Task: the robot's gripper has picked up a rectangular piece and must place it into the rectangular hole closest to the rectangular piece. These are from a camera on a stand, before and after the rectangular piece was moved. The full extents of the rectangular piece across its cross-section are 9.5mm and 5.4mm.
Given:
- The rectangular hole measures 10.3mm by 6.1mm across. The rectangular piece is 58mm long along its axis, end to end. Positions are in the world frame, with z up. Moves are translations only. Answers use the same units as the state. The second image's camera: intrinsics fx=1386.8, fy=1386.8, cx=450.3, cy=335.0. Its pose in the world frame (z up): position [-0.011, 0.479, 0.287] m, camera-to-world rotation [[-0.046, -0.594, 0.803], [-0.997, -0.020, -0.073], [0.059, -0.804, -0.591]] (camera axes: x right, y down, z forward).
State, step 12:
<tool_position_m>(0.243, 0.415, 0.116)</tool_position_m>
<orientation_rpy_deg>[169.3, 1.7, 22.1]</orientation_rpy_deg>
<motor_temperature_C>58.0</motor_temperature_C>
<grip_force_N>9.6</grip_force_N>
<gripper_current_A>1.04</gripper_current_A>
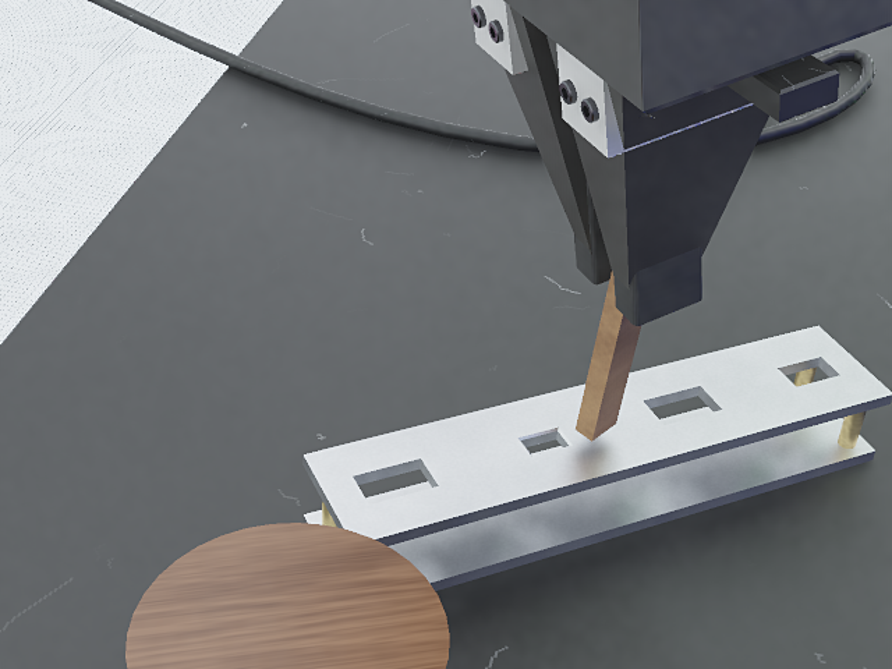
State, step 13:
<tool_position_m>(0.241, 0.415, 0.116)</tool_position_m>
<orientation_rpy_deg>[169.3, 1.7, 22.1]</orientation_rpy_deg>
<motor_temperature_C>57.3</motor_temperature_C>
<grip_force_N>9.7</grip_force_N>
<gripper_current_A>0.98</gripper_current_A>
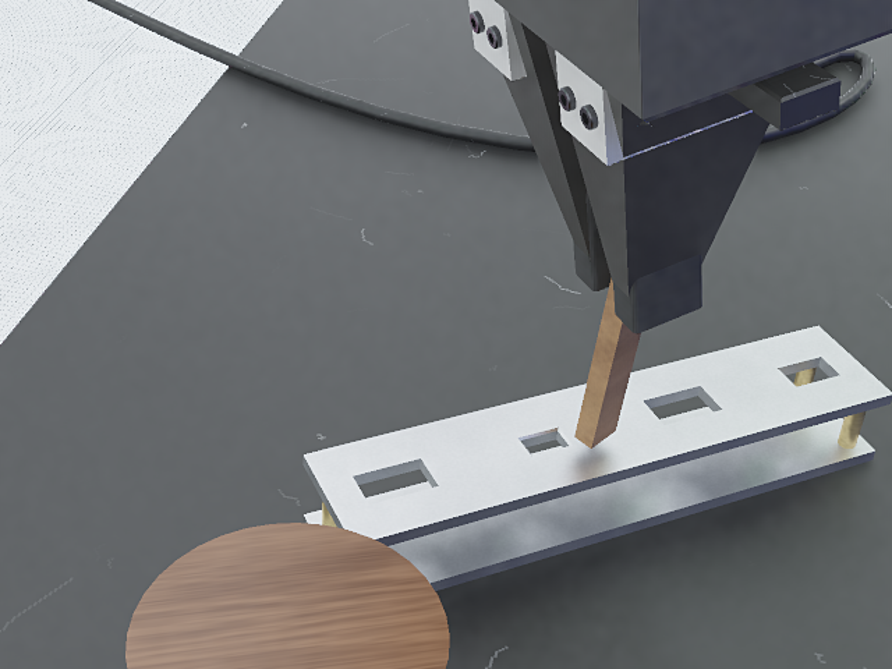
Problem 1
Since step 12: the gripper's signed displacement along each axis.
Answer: (-0.002, 0.000, 0.000)

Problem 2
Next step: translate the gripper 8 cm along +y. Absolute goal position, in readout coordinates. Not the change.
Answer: (0.241, 0.495, 0.116)
